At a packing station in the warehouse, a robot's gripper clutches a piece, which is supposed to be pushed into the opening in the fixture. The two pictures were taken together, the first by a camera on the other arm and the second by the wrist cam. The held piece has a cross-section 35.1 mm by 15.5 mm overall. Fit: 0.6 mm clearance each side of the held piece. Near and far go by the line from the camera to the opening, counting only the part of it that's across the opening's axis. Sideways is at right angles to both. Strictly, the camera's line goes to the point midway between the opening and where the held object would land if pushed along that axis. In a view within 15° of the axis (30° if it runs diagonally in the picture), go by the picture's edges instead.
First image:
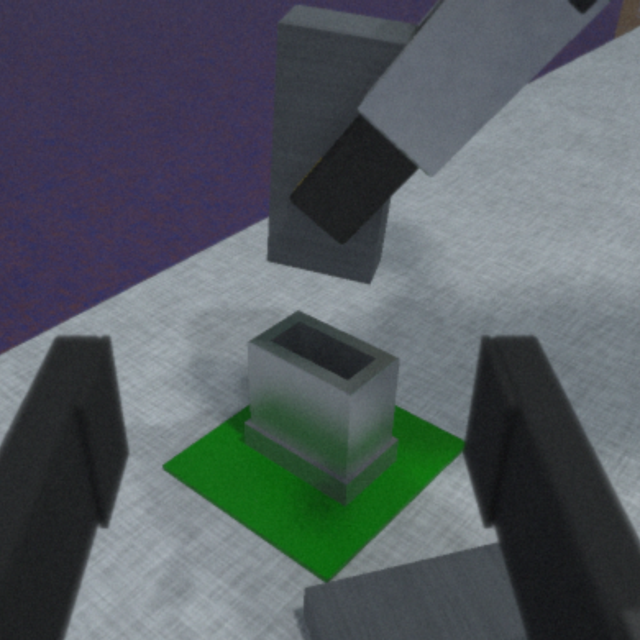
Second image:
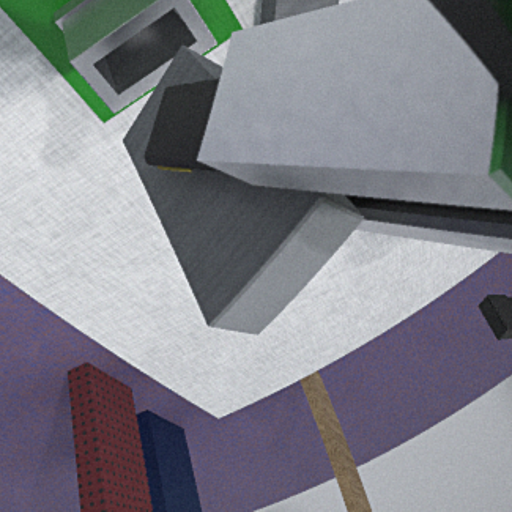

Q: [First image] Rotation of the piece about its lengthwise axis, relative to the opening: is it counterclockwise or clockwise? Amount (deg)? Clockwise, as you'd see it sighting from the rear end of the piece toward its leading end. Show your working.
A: Across its leading end, its midline runs from (275, 250) to (373, 272)
Matched to the opening, that would run from (286, 241) to (364, 283)
So it's rolled about 24° counterclockwise
So: counterclockwise, 24°
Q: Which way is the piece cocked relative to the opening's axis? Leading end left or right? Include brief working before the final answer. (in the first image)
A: Leading end at (324, 261)
50 mm back along its center line: (339, 114)
If it were straight, that would be at (328, 109)
The difference has a component of 11.8 px right
At about 3.46 px/mm, that's 11.8 / 3.46 = 3.4 mm
Its rear end leans asin(3.4 / 50) = 4° that way, so its leading end points left
So: left
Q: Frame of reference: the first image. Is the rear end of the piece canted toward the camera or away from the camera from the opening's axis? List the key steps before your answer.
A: If it were straight, the piece would be seen about 61° from end-on
It's seen about 57° from end-on
Its rear end leans 61 - 57 = 4° toward the camera, so its leading end points away from the camera
So: toward
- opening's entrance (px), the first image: (322, 349)
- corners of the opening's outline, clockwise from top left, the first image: (270, 340), (299, 321), (376, 358), (347, 380)
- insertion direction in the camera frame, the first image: [0.00, 0.77, 0.64]
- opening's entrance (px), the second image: (145, 52)
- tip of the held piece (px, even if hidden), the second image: (171, 102)
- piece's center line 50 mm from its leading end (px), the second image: (239, 201)
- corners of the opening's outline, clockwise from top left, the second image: (92, 64), (174, 7), (197, 41), (118, 95)
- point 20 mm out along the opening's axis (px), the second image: (158, 77)
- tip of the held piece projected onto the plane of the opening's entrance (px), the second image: (146, 53)
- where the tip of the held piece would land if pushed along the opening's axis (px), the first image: (321, 349)
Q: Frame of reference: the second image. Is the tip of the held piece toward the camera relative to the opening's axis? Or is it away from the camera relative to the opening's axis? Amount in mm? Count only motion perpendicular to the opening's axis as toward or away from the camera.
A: away, 0.4 mm
